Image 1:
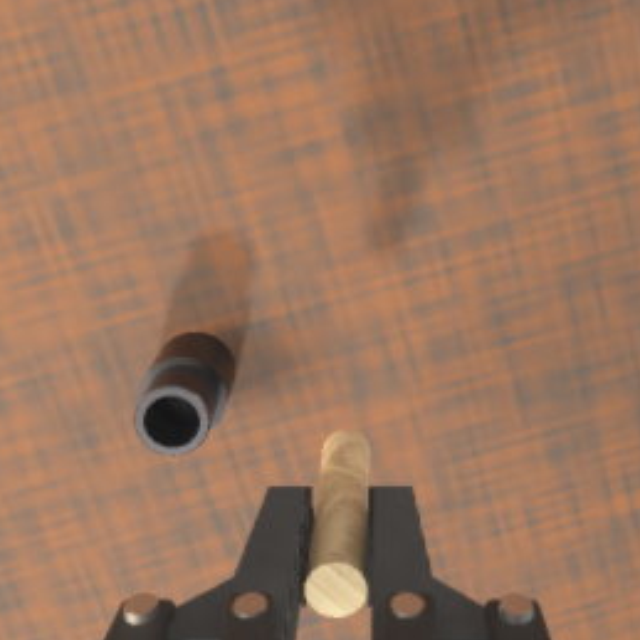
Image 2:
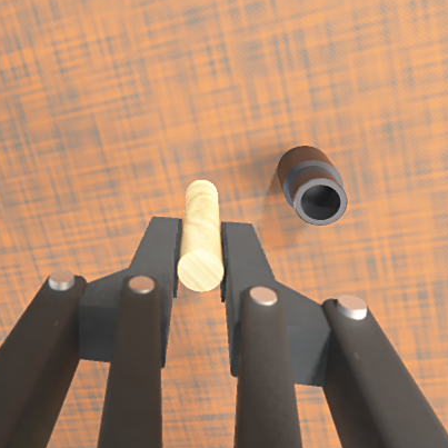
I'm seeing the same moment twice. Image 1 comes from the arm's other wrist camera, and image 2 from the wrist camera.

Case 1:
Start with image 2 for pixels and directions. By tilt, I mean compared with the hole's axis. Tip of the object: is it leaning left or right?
Left.

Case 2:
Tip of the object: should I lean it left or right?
Right.

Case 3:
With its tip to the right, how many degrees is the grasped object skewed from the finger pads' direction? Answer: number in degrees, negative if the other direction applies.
0

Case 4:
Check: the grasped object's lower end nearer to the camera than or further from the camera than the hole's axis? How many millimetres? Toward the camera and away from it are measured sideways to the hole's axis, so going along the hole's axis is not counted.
13.2 mm nearer

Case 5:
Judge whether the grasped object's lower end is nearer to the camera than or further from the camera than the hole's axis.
nearer
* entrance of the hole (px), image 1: [171, 421]
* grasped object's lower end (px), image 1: [346, 451]
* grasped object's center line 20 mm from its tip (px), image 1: [342, 501]
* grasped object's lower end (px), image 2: [201, 194]
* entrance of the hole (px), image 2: [320, 202]
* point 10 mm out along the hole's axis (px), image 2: [327, 215]
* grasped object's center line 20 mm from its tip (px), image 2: [201, 220]
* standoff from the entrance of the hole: 9.8 mm
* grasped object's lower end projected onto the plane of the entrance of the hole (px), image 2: [203, 183]
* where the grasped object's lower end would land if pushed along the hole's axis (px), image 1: [345, 431]
